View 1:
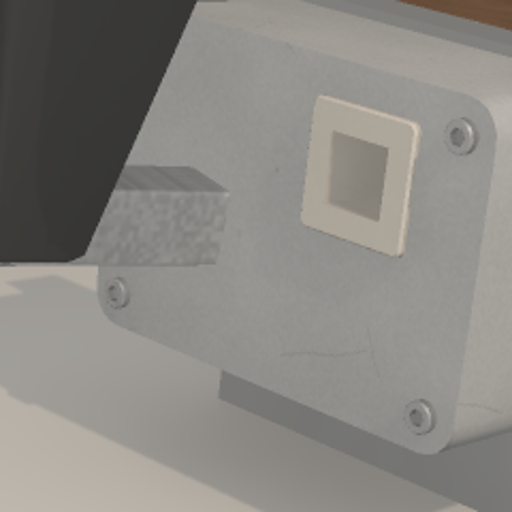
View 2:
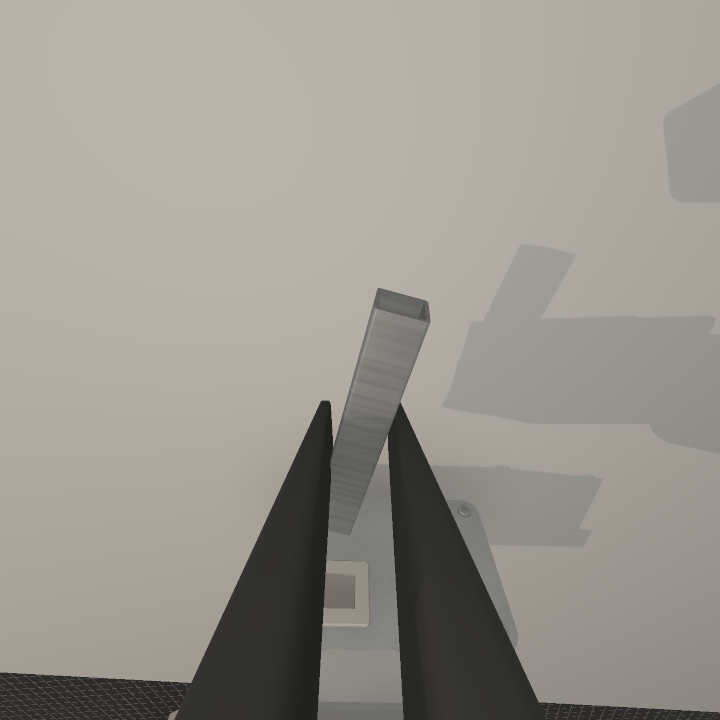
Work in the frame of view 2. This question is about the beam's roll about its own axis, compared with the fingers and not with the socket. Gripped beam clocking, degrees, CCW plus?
-6°
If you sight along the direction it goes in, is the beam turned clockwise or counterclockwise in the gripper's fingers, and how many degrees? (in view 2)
Clockwise, 6 degrees
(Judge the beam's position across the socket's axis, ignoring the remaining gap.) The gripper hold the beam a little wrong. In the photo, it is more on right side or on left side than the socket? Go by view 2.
Left side
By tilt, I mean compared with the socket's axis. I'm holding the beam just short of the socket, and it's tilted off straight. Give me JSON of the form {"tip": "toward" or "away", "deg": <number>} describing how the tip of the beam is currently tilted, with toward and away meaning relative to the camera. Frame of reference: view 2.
{"tip": "away", "deg": 4}
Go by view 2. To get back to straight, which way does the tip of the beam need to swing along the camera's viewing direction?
Toward the camera
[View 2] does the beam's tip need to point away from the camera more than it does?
no
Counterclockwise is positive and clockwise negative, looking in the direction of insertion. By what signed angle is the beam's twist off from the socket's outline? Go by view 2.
-6°
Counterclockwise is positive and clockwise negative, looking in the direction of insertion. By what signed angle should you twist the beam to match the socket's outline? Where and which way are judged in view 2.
+6°
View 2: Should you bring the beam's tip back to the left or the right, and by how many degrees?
The right, 11°
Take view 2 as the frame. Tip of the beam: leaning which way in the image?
Left
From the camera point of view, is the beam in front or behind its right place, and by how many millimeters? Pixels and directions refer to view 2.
Behind, 2.4 mm
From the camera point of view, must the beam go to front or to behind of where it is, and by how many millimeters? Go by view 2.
To front, 2.4 mm
